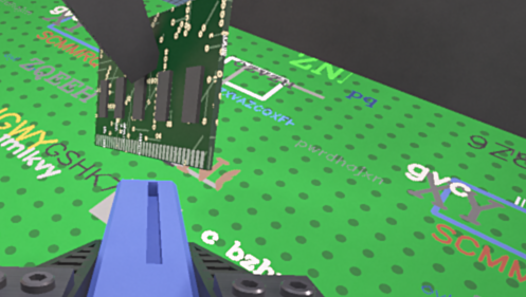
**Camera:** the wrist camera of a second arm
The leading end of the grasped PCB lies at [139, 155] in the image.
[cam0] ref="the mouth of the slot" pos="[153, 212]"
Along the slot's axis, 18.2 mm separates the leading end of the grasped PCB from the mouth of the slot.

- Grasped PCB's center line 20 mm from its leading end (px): [144, 83]
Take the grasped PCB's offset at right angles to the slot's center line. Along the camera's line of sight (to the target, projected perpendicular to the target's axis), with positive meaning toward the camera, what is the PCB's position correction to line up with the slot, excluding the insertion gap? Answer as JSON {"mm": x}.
{"mm": -1.6}
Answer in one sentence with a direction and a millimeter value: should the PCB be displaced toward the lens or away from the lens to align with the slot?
It should be displaced 1.6 mm away from the lens.
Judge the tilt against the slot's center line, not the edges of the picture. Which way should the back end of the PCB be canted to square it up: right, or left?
It should be canted left.
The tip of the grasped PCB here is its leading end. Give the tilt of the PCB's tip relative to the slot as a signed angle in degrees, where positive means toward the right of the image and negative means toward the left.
-2.9°
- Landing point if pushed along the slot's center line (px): [137, 213]
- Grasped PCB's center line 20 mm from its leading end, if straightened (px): [140, 82]
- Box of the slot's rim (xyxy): [145, 181, 162, 264]
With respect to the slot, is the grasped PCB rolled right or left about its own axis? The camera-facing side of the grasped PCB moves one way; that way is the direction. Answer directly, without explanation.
Right
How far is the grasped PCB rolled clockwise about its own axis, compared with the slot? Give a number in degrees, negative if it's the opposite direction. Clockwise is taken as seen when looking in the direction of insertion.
-26.5
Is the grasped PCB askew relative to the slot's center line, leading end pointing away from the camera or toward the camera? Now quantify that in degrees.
7.7 deg toward
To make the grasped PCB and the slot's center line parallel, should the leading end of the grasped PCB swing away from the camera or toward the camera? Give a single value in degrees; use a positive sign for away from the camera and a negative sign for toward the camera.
7.7
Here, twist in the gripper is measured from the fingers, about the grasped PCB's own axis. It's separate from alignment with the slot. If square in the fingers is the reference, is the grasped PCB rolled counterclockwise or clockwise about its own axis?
Counterclockwise
